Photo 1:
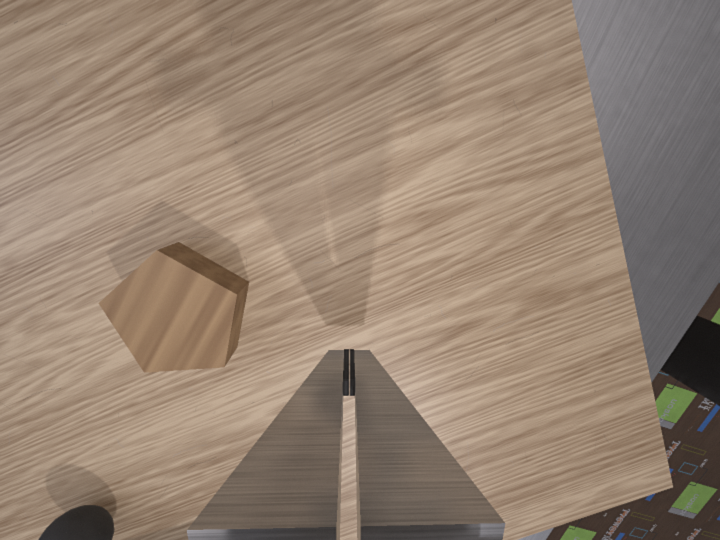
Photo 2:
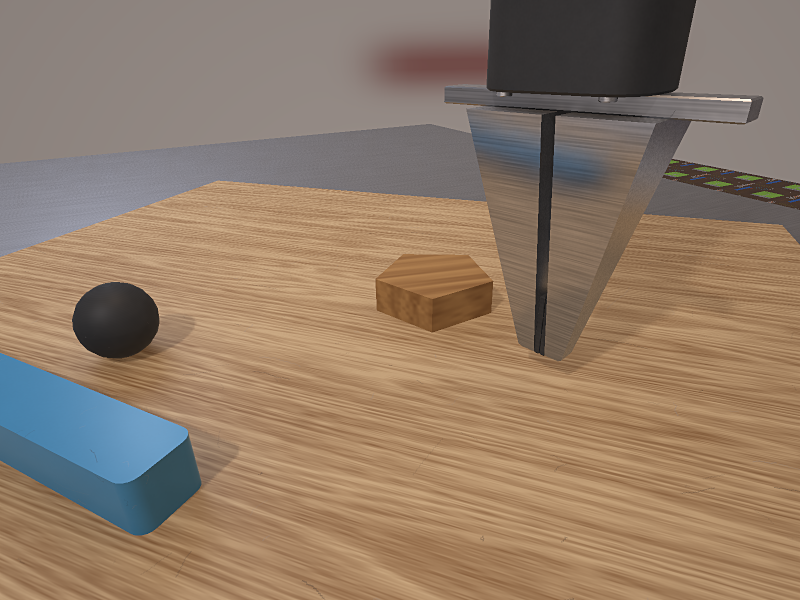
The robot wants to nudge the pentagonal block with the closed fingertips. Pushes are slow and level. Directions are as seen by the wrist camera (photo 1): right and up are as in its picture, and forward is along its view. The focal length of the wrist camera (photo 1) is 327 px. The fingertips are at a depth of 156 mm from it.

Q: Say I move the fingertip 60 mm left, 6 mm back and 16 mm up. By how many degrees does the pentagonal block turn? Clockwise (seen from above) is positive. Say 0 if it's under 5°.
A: 0
